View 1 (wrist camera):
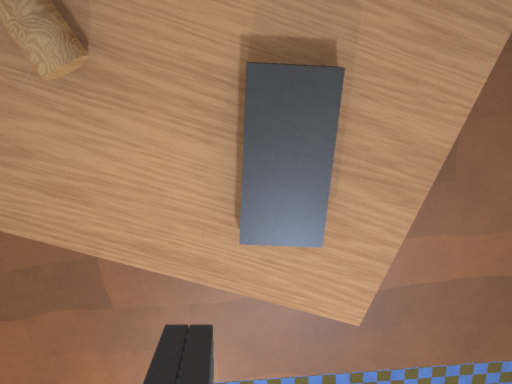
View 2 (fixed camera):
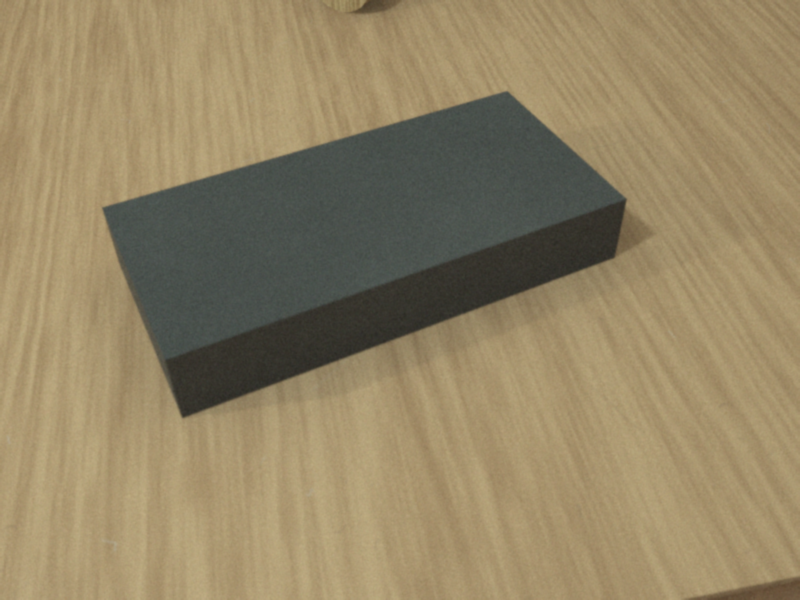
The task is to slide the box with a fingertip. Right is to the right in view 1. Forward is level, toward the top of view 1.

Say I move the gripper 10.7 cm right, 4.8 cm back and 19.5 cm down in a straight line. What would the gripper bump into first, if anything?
Nothing
